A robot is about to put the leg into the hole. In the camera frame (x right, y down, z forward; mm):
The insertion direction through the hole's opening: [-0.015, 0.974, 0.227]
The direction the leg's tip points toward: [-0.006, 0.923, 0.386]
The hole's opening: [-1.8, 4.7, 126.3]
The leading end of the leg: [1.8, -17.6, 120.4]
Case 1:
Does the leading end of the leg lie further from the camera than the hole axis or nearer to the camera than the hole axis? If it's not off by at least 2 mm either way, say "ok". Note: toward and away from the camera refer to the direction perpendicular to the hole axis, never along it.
ok
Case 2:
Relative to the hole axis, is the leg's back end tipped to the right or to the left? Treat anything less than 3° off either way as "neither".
neither
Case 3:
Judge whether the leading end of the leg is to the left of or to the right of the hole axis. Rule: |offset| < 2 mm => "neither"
Right
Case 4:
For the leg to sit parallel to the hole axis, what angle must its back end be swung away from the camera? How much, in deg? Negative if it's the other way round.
10
